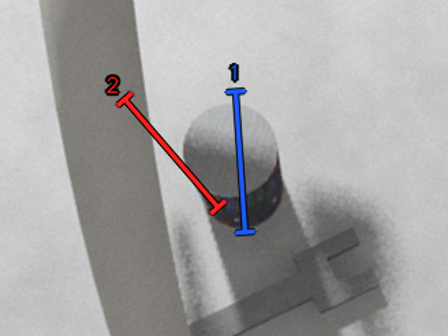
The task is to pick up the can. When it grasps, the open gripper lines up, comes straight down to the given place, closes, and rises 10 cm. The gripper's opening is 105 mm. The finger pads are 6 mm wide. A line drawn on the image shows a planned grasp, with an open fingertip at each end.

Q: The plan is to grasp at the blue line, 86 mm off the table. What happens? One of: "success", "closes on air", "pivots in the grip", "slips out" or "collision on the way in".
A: success
